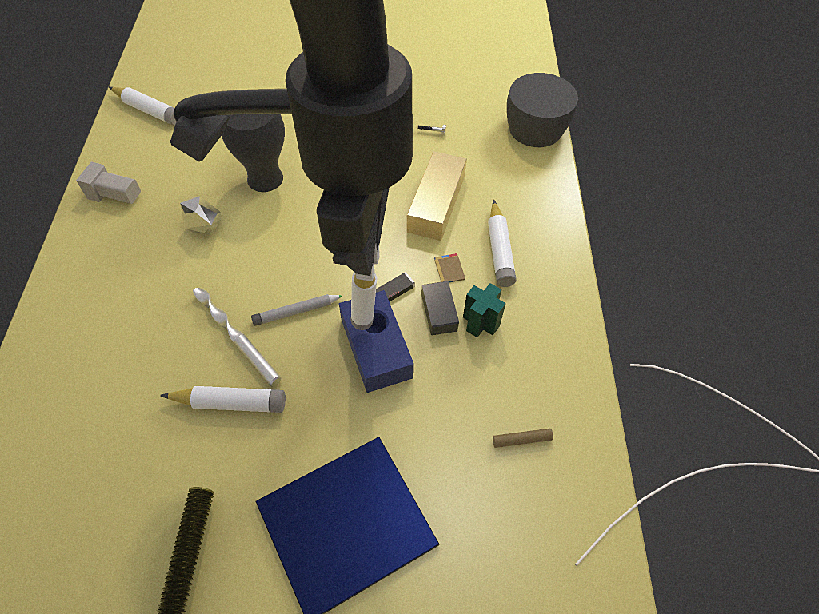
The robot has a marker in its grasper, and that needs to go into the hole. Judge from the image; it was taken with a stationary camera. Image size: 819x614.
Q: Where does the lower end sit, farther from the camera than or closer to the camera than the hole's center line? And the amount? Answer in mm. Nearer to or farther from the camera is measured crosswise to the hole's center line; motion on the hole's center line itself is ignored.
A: closer, 6.2 mm

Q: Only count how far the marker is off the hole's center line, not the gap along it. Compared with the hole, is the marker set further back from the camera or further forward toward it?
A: Further forward

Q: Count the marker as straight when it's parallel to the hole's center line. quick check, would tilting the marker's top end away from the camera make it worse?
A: no

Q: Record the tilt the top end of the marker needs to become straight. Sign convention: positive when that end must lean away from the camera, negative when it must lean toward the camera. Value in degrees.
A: 7°

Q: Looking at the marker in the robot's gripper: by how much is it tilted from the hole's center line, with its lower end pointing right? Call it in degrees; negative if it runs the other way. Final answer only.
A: -4
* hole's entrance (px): (374, 321)
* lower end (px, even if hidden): (361, 320)
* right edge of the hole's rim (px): (386, 320)
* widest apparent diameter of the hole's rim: 24 px
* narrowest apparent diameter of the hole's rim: 21 px
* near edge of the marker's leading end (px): (362, 329)
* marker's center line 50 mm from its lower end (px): (363, 294)
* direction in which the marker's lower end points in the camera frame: [-0.09, 0.43, 0.90]
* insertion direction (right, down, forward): [-0.01, 0.54, 0.84]
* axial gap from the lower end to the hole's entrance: 14.3 mm
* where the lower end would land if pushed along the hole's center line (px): (362, 328)
